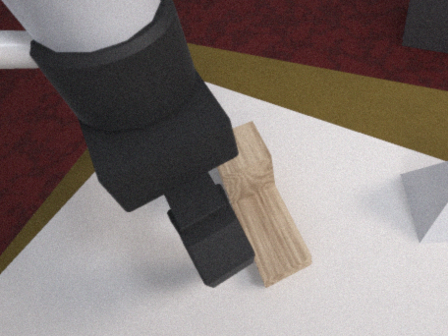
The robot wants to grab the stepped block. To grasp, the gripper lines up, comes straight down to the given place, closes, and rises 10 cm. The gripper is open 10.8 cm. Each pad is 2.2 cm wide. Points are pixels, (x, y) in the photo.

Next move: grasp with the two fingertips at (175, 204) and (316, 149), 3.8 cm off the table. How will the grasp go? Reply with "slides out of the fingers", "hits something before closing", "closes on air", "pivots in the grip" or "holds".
holds
